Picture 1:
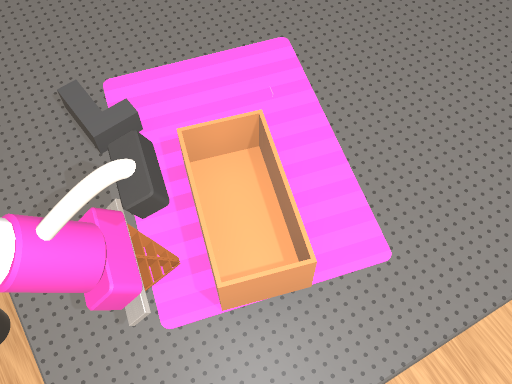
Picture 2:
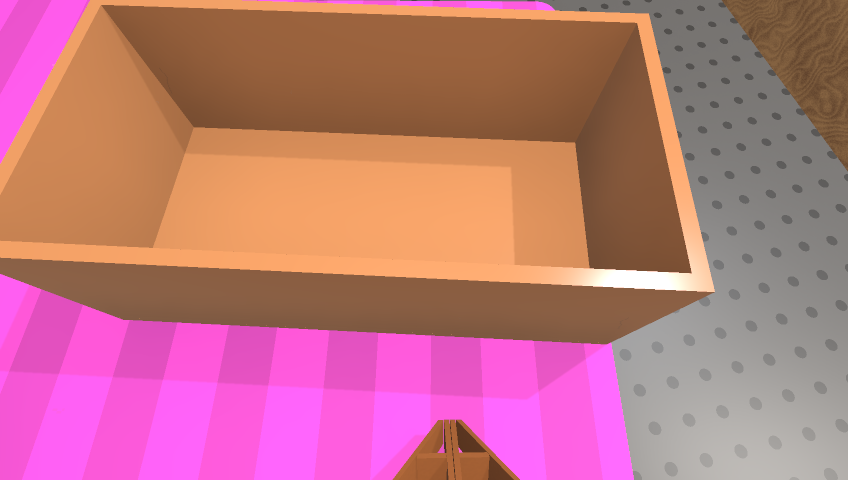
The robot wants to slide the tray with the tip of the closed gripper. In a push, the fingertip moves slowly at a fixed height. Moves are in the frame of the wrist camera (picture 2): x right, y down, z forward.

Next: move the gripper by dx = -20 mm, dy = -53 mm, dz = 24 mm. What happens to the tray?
It slides along with almost no turn.
